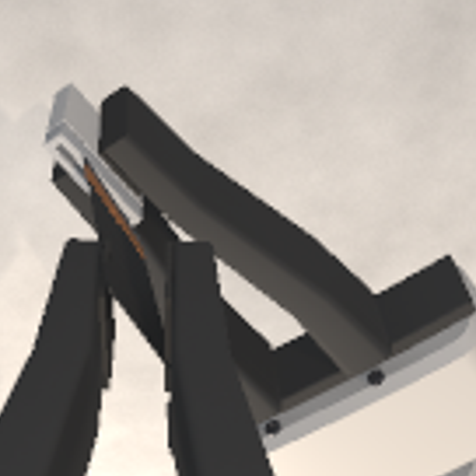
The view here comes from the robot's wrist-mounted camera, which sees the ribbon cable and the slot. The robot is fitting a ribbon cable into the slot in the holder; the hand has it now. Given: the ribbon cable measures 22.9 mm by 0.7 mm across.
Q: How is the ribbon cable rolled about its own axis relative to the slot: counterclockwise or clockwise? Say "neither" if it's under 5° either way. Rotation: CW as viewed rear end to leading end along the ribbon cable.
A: clockwise
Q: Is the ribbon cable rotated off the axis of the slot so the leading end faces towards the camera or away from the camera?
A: away
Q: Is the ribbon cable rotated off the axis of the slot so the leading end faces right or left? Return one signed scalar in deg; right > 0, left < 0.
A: -8
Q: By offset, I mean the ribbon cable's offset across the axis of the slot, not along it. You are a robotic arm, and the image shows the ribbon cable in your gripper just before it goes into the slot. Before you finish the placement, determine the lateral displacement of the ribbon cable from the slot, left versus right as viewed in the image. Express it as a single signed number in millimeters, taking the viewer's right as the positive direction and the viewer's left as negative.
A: +4 mm
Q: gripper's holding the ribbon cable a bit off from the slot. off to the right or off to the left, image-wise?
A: to the right
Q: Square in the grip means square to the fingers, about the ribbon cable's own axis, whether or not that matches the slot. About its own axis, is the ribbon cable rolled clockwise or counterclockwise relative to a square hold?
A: counterclockwise
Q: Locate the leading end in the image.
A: (111, 198)
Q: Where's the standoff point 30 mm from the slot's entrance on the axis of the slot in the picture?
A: (83, 276)
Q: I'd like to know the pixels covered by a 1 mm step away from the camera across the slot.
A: 3.9
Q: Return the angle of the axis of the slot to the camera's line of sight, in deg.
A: 34
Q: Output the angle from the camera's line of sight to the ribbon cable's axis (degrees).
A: 28
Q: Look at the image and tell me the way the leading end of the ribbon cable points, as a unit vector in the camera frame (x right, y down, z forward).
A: [-0.19, -0.38, 0.90]
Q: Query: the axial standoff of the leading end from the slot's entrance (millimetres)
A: 1
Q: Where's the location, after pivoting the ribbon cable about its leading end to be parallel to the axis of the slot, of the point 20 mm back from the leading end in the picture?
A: (107, 258)
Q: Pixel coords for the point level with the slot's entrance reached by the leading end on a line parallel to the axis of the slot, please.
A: (112, 197)
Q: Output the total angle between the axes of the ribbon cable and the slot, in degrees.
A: 11
